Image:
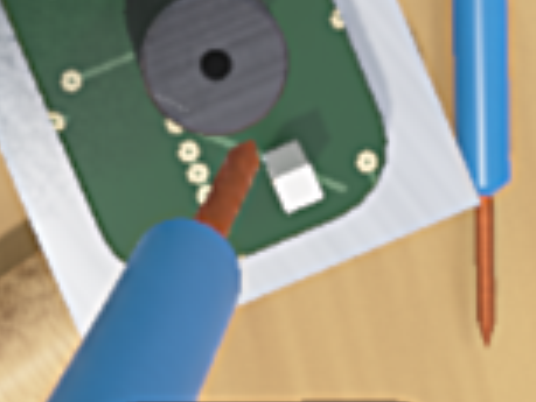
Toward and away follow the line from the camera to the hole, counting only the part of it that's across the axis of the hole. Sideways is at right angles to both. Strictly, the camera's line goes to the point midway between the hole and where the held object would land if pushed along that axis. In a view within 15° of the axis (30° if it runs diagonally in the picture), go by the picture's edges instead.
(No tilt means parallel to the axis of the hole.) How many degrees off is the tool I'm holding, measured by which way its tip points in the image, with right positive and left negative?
18.2°
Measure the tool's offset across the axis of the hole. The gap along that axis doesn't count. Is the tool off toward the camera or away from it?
away
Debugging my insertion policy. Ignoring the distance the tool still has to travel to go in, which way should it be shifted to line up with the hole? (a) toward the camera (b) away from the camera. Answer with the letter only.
a
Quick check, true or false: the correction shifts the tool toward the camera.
True
